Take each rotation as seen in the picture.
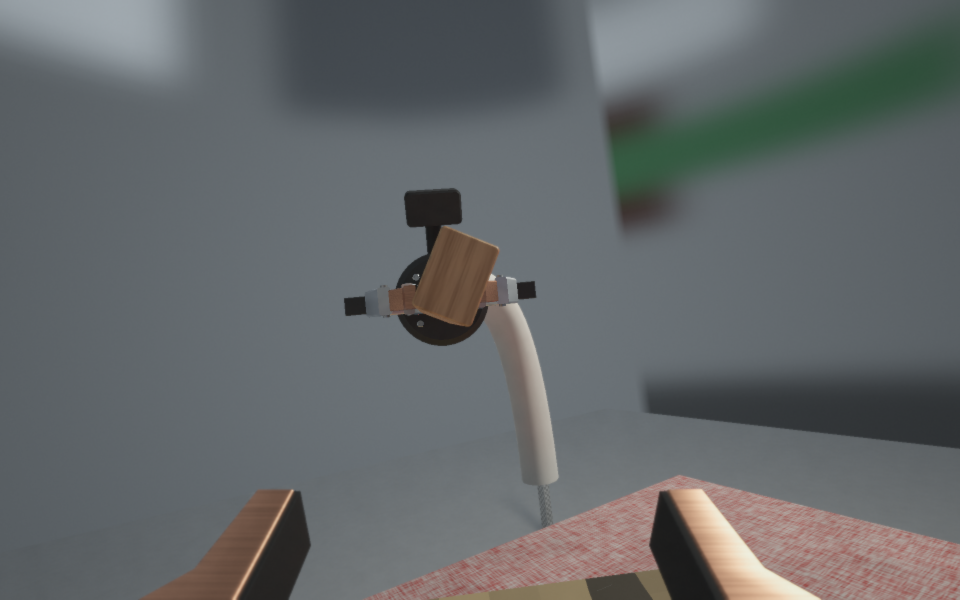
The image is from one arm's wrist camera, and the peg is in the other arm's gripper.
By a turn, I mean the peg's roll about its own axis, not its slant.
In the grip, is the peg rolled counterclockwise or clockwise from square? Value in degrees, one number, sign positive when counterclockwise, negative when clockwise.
-26
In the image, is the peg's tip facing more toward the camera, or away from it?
Toward
